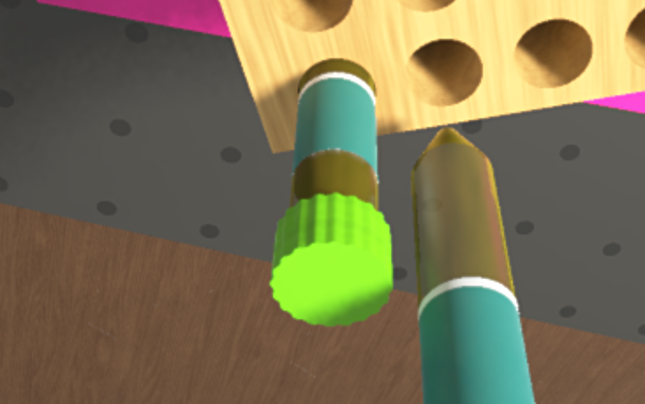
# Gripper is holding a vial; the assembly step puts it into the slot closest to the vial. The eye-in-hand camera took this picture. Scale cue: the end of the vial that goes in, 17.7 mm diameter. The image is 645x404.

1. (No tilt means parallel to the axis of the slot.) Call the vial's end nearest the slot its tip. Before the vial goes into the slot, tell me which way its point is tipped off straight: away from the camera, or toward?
Away

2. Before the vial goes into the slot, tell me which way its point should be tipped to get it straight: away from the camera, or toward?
Toward

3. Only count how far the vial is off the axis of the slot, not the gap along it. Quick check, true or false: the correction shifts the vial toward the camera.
True

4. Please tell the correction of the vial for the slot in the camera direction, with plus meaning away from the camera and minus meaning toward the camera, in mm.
-8.7 mm

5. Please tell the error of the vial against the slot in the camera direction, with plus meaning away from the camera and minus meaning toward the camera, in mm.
+8.7 mm

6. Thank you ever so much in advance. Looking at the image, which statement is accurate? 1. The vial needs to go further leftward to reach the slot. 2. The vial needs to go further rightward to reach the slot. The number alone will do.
2

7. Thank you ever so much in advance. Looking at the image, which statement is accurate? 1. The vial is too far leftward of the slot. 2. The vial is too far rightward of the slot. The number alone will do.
1

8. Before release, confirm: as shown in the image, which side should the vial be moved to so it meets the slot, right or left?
Right
